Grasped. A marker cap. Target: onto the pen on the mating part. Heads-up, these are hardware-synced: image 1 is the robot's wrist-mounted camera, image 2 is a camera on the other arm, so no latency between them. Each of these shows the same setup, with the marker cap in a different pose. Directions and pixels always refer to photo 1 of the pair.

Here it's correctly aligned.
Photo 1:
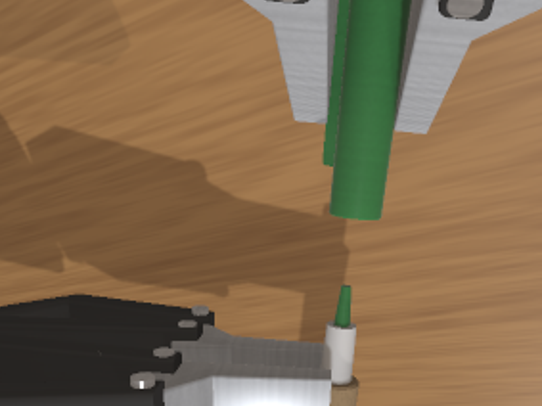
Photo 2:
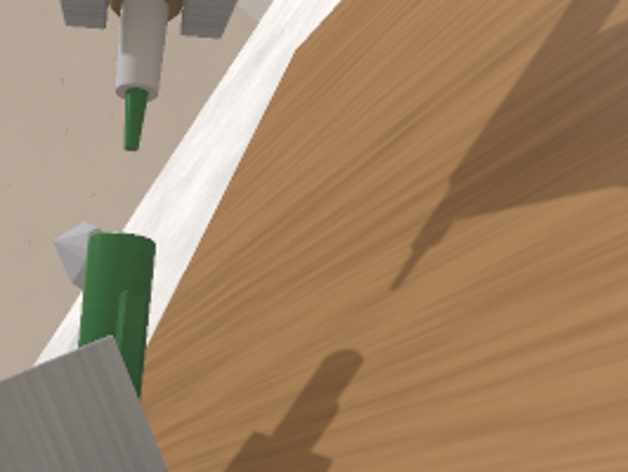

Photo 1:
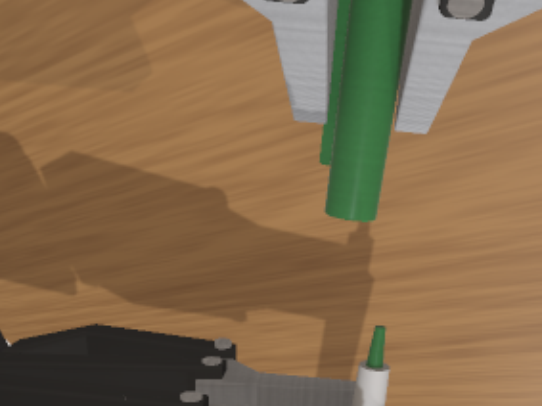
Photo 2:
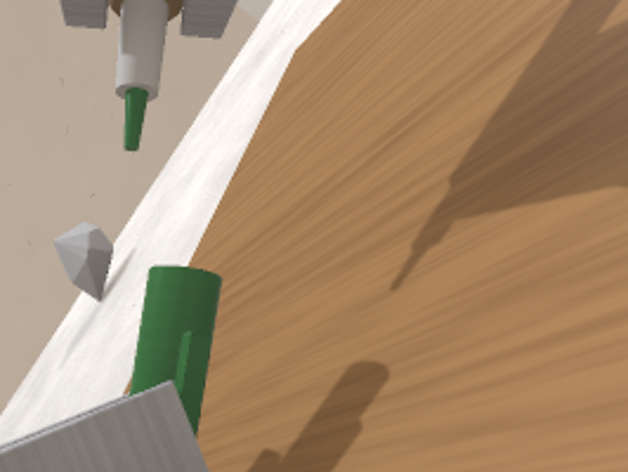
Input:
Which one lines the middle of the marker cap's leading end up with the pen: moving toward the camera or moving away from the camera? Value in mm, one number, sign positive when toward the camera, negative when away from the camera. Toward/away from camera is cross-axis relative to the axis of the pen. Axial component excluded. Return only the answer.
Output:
9.0

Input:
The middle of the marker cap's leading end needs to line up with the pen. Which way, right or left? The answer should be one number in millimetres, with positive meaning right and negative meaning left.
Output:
9.3

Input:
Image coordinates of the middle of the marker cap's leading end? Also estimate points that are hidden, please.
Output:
[350, 216]

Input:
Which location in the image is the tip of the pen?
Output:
[380, 326]

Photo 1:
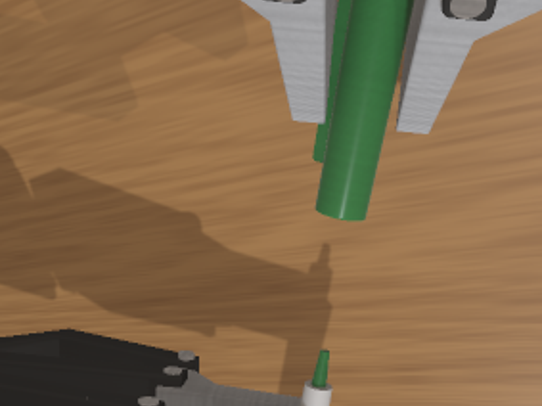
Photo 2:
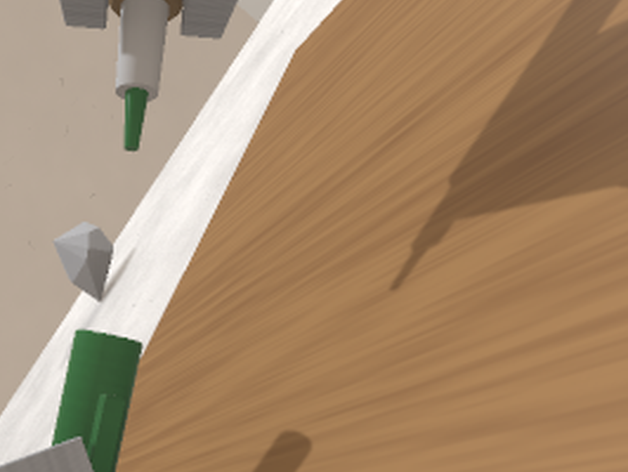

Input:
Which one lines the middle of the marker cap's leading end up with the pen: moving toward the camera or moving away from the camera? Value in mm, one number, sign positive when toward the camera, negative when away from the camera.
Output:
-0.6

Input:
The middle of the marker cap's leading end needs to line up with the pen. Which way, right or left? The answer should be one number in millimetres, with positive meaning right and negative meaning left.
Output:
2.1

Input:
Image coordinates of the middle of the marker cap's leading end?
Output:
[340, 214]

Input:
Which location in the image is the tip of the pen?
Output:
[325, 350]

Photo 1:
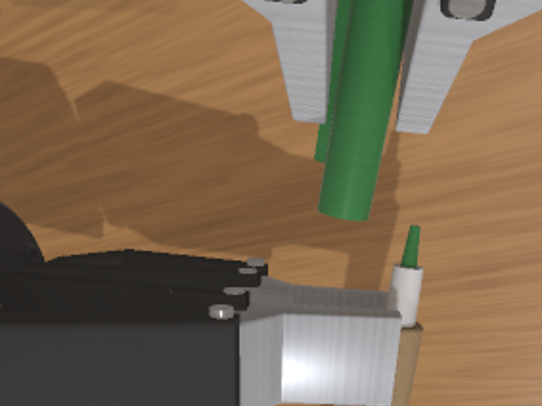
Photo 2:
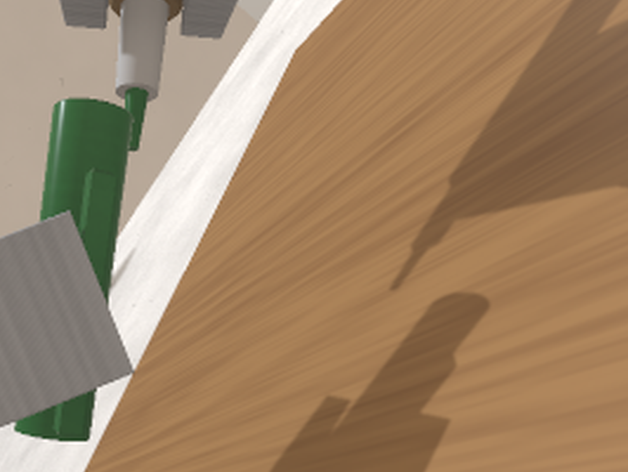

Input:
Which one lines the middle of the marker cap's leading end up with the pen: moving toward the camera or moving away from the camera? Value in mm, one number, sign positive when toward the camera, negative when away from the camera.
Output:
-6.9

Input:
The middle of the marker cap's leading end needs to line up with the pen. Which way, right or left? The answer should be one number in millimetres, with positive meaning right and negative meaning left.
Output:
15.6

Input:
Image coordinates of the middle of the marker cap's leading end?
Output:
[342, 215]

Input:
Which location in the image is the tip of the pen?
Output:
[415, 225]

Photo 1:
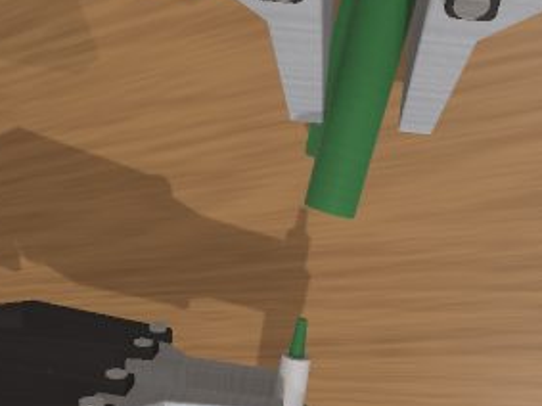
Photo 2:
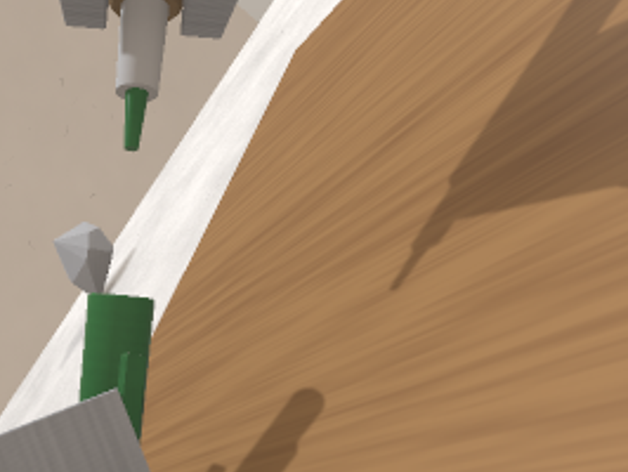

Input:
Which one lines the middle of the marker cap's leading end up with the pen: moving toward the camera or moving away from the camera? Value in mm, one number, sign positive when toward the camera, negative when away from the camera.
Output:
0.8

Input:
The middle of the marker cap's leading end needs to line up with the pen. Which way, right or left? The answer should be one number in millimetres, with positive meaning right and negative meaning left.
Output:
-1.7

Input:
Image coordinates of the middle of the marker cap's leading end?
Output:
[329, 211]

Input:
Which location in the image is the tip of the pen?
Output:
[302, 319]
